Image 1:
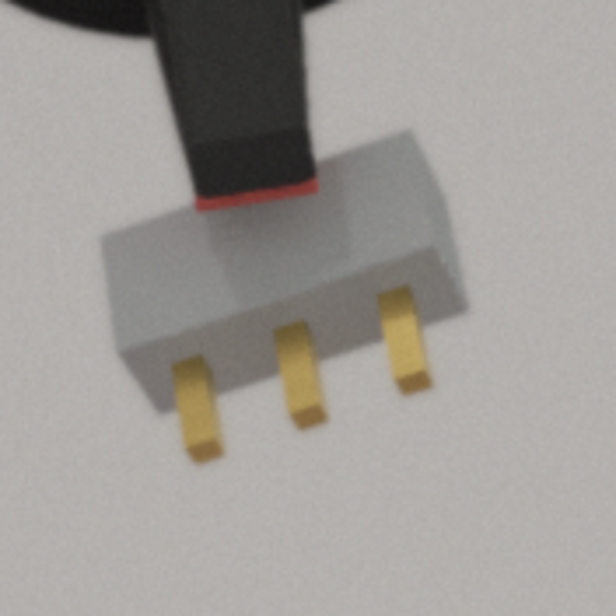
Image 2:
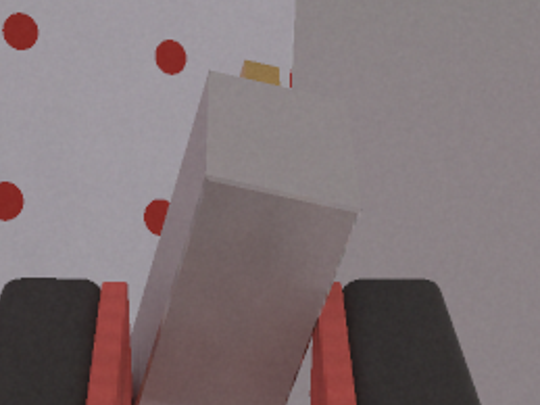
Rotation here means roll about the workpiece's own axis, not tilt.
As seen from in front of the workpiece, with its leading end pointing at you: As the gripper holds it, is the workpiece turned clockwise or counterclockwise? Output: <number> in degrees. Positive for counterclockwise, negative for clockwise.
15

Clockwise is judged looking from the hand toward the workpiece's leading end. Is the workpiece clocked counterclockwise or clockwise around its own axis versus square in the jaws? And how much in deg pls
clockwise, 15°

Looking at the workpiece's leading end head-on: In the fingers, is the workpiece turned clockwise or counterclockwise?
counterclockwise

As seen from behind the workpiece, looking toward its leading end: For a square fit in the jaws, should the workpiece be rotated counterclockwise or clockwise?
counterclockwise
